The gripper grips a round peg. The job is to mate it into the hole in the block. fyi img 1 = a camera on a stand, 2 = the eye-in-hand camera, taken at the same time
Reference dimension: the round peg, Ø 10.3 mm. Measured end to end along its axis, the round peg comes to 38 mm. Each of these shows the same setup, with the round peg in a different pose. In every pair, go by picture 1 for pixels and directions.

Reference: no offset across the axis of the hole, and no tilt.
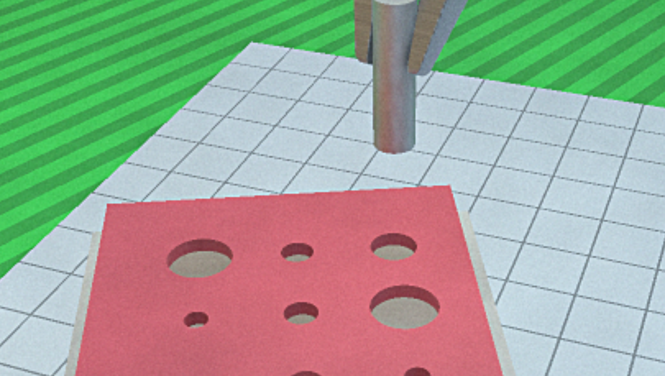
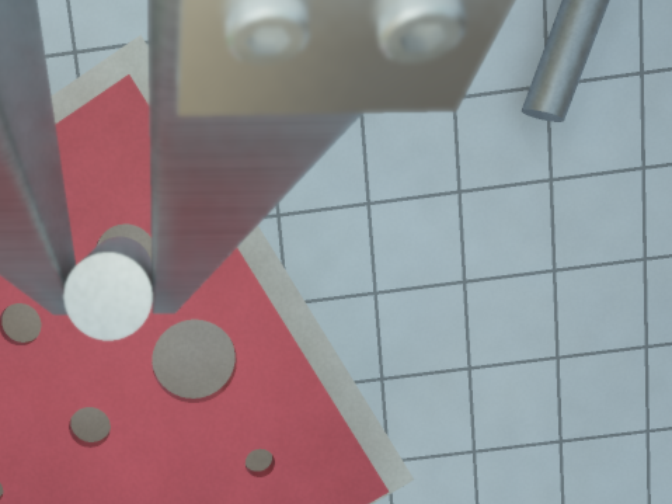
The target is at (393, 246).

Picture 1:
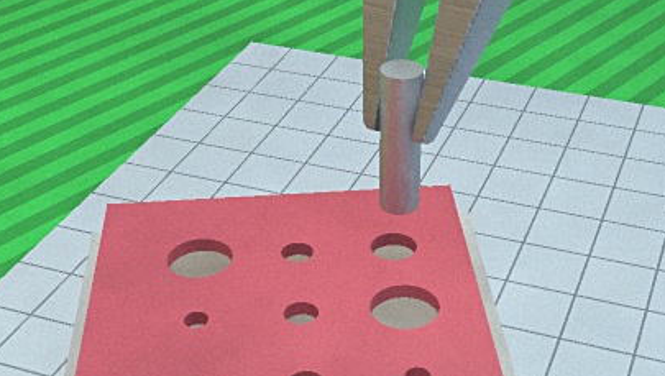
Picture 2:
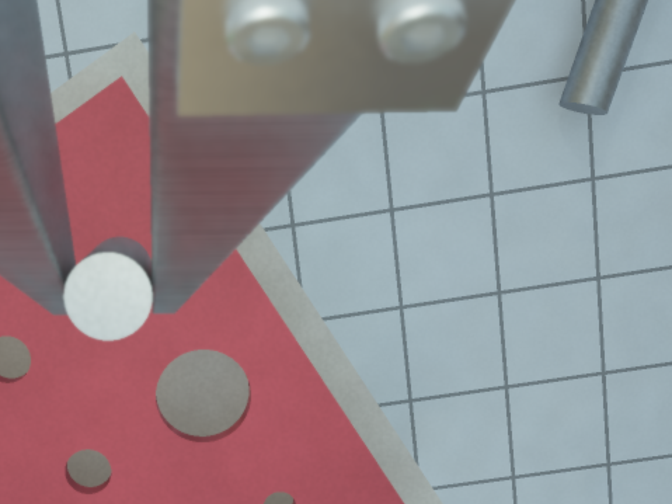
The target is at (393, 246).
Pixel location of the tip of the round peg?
(399, 203)

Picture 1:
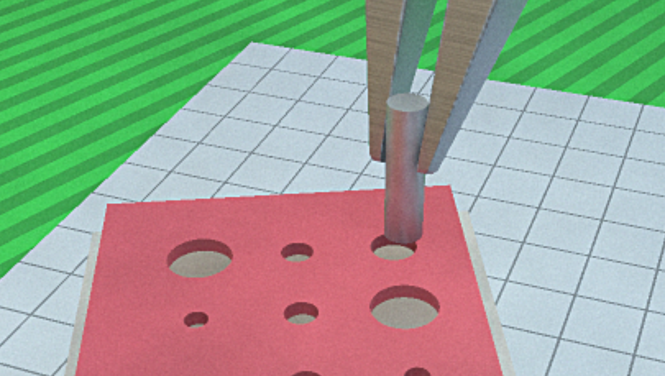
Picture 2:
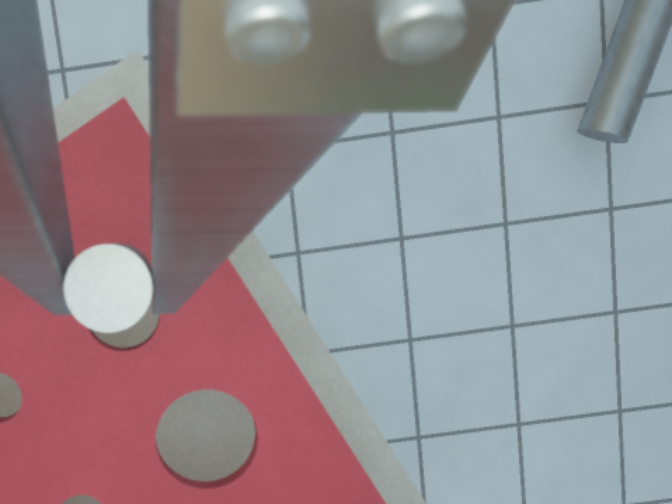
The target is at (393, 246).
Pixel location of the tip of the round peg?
(403, 232)

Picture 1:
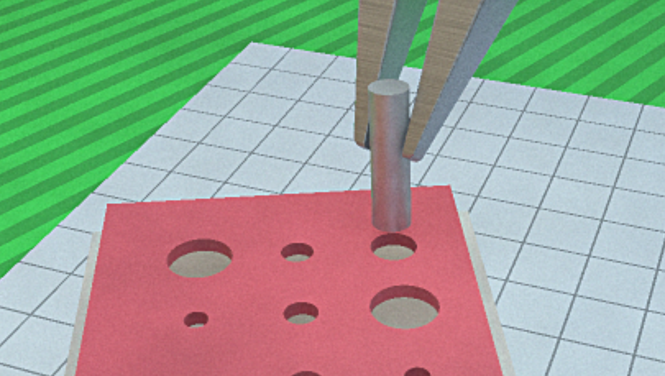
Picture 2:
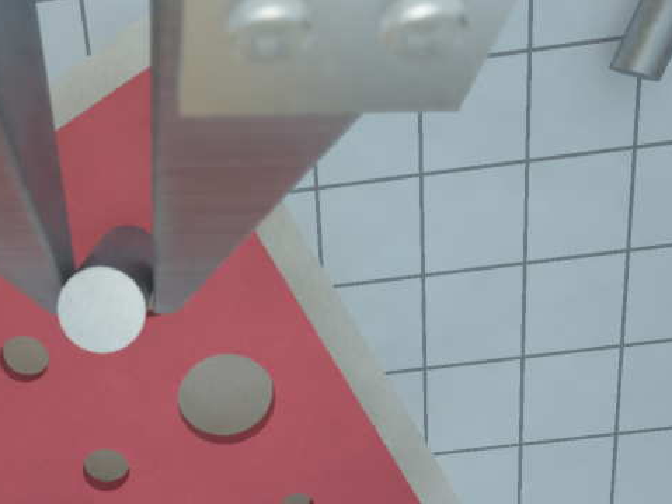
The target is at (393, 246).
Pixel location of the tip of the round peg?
(391, 222)

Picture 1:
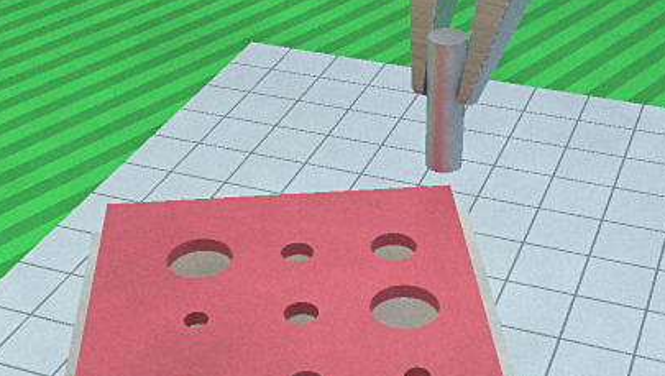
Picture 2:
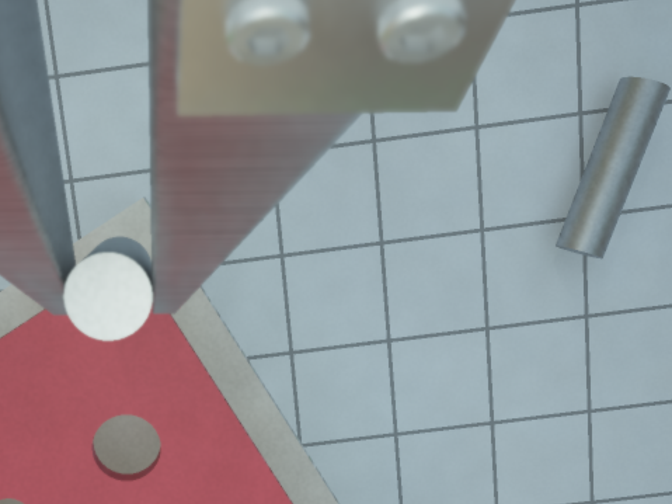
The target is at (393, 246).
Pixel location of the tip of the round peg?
(443, 163)

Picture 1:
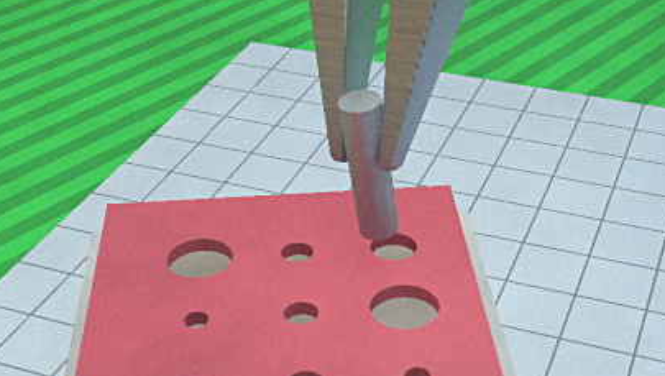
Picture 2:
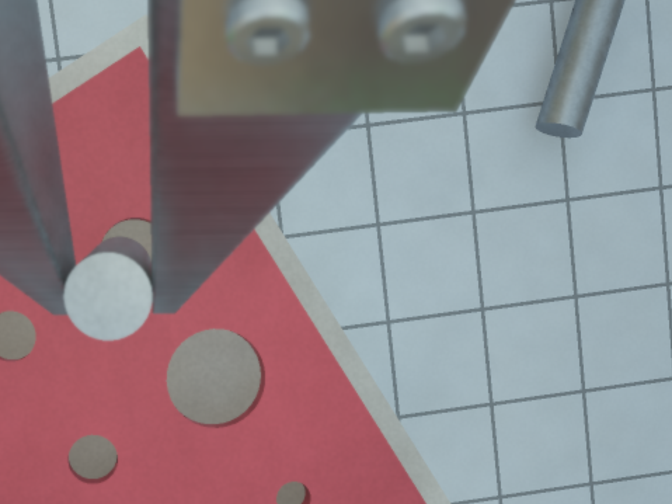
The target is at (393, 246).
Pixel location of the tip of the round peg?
(378, 227)
